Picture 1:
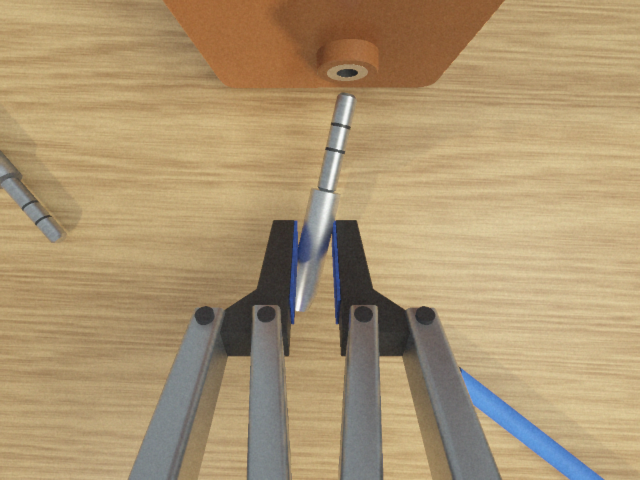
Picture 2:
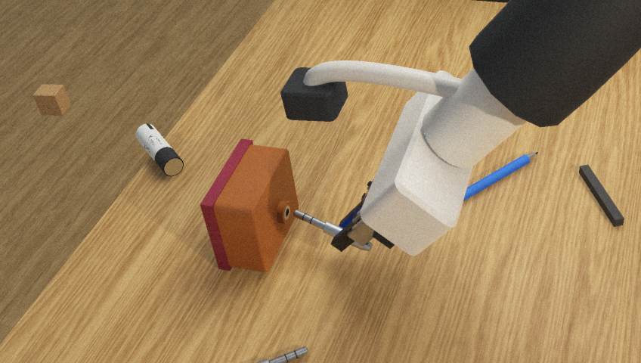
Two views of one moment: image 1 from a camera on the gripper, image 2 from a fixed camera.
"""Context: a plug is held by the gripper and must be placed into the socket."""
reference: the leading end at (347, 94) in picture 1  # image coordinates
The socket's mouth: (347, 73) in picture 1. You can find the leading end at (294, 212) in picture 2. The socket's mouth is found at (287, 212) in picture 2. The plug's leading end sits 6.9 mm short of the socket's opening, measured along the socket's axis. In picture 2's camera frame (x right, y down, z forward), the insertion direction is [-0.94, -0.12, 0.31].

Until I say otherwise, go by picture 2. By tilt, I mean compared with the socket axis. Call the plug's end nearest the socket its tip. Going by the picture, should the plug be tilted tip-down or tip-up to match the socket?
tip-down
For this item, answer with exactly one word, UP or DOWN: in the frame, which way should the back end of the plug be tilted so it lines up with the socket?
UP
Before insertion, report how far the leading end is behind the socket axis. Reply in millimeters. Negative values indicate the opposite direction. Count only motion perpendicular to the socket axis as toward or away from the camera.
-1
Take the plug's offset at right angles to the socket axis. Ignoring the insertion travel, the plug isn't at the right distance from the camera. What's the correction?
Move it farther from the camera.
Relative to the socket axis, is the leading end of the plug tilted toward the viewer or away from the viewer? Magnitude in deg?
Away, 3 degrees
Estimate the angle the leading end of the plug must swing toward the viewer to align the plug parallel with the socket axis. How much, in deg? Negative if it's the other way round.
+3
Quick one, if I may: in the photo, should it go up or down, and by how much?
Down, 1 mm
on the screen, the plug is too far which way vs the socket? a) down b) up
b
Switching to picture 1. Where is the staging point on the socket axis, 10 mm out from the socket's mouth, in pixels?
(347, 106)
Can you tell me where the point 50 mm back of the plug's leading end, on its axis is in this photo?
(312, 249)
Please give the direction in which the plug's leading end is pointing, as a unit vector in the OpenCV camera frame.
[0.22, -0.95, -0.22]
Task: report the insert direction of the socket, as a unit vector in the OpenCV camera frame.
[0.00, -1.00, -0.08]
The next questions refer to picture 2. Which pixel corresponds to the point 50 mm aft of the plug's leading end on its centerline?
(347, 236)
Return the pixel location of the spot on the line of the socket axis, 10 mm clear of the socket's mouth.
(298, 214)
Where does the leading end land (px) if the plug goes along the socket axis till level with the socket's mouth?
(287, 211)
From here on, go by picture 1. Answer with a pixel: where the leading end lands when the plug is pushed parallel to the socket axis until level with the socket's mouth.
(347, 71)
